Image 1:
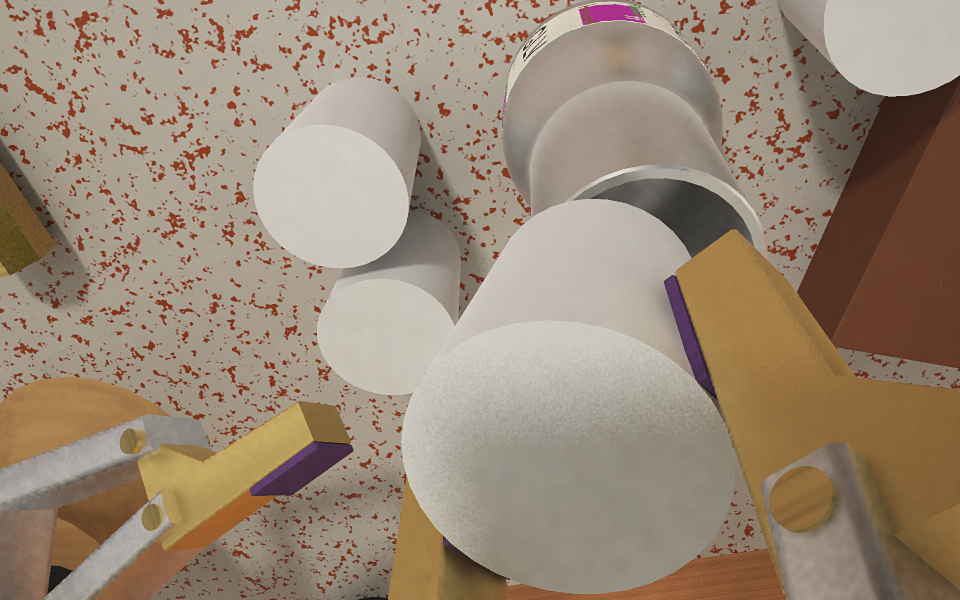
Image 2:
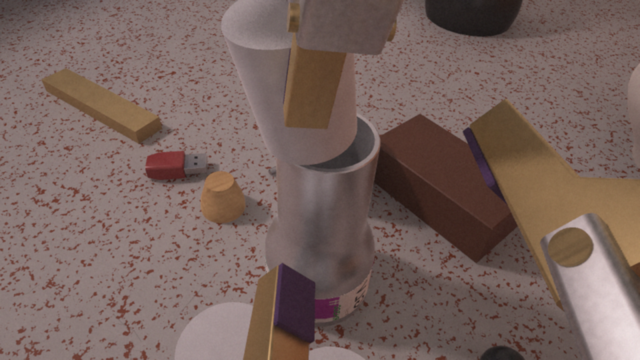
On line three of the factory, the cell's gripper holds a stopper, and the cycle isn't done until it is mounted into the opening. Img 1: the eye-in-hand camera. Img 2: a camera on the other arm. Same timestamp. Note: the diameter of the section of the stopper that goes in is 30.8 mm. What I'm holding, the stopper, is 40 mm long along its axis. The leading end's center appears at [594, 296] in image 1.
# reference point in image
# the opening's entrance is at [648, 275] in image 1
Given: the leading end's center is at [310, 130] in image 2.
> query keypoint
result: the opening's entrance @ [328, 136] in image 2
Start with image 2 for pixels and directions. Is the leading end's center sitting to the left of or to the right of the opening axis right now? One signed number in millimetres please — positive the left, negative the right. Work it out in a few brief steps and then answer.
Leading end at [310, 130], opening at [328, 136]
Gap along the axis ≈ 7.3 mm
Pushed straight in, it lands at [309, 148]
Its miss has a component of 17.7 px to the left
Scale that way ≈ 3.06 px/mm
Offset = 17.7 / 3.06 = 5.8 mm
=> 5.8
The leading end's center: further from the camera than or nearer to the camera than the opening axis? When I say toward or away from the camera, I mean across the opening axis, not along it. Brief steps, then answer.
Image 2: leading end at [310, 130], opening at [328, 136]
Image 1: leading end at [594, 296], opening at [648, 275]
Let g be the gap along the axis, d the offset away from image 2's camera, and s the offset to the right in image 2
s ≈ -5.8 mm
In image 2 it looks 1.4 mm out along the axis: 0.77 g + 0.64 d + 0.02 s = 1.4
In image 1 it looks -8.1 mm across the axis (right is positive): 0.95 d + 0.32 s = -8.1
Solving: g = 7.4 mm, d = -6.6 mm
=> Nearer
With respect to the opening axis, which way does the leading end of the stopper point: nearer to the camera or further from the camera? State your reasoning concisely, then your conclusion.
Leading end at [310, 130]
30 mm back along its center line: [293, 46]
If it were straight, that would be at [313, 41]
The difference has a component of 4.0 px nearer to the camera
At about 1.87 px/mm, that's 4.0 / 1.87 = 2.1 mm
Its rear end leans asin(2.1 / 30) = 4° that way, so its leading end points further from the camera
=> Further
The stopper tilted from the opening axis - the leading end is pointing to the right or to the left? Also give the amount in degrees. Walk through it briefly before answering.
Leading end at [310, 130]
30 mm back along its center line: [293, 46]
If it were straight, that would be at [313, 41]
The difference has a component of 19.9 px to the left
At about 3.81 px/mm, that's 19.9 / 3.81 = 5.2 mm
Its rear end leans asin(5.2 / 30) = 10° that way, so its leading end points to the right
=> 10° right
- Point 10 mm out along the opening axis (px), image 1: [658, 310]
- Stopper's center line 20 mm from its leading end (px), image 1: [580, 367]
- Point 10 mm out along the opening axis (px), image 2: [329, 112]
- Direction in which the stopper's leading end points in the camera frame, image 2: [0.13, 0.67, 0.73]
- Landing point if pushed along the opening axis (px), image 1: [590, 271]
